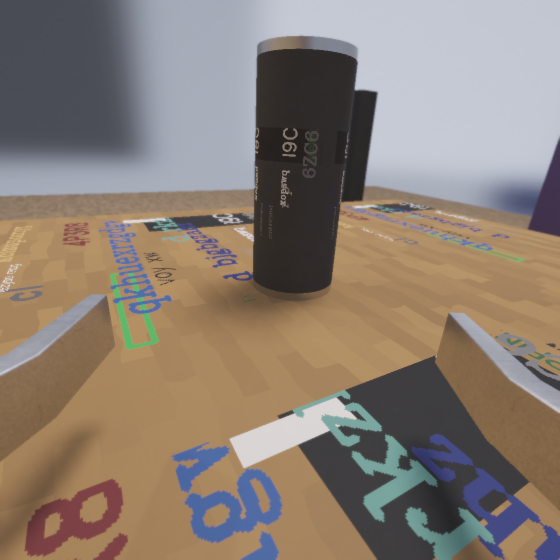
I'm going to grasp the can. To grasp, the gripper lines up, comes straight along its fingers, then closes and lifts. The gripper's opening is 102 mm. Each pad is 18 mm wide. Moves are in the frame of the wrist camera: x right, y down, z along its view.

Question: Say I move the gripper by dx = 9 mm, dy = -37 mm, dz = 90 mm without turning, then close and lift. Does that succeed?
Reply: No.
